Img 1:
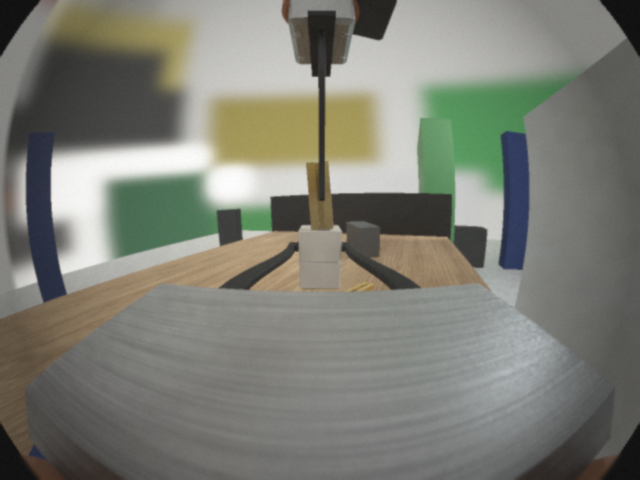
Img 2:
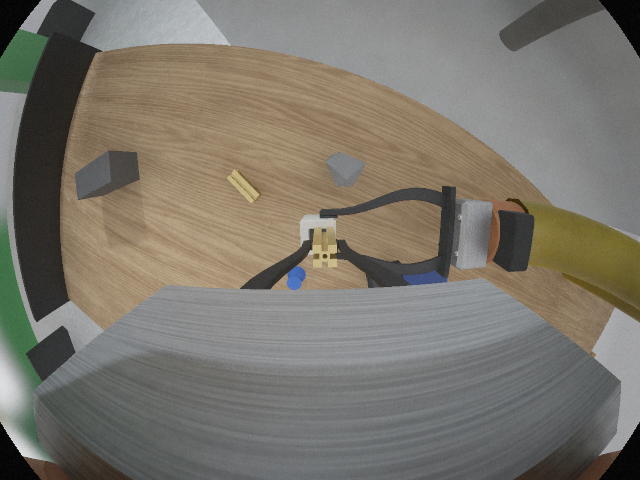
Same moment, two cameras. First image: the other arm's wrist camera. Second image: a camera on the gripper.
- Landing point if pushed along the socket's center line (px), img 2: [324, 235]

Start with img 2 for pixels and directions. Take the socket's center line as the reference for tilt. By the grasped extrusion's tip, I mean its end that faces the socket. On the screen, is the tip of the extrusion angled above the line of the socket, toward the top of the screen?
Yes

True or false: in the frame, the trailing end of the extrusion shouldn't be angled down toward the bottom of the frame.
True

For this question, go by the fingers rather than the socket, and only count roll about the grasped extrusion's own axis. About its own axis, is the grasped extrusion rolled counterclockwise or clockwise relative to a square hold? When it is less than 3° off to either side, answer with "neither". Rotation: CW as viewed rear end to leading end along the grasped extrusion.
neither
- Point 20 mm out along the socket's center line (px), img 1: [320, 200]
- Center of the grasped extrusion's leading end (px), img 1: [322, 227]
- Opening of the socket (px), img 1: [320, 228]

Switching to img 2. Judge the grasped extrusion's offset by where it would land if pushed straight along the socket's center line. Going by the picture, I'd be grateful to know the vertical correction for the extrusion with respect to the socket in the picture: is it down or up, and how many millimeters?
Down, 1.9 mm
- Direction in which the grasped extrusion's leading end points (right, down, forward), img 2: [0.01, -0.30, 0.95]
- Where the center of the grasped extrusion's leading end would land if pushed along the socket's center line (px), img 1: [322, 228]
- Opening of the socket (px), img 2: [318, 237]
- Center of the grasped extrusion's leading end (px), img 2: [324, 235]
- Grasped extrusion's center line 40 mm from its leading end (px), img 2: [324, 253]
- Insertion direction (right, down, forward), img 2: [0.01, -0.22, 0.98]

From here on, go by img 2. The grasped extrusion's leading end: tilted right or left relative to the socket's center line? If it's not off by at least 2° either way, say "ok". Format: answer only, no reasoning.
ok
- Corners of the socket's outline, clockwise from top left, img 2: [308, 228], [327, 228], [327, 246], [309, 247]

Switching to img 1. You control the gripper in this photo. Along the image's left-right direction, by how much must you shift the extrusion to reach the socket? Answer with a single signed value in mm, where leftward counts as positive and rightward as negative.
+1.8 mm

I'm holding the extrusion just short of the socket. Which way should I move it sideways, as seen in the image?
Left.
